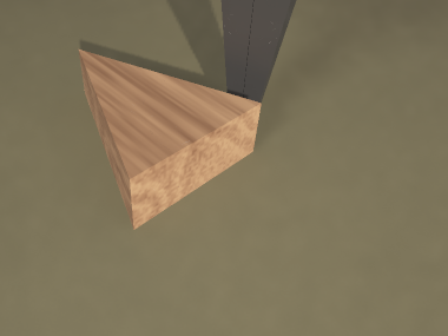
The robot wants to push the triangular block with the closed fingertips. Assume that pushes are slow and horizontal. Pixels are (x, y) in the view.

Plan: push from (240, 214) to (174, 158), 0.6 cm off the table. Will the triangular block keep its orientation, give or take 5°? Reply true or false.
true
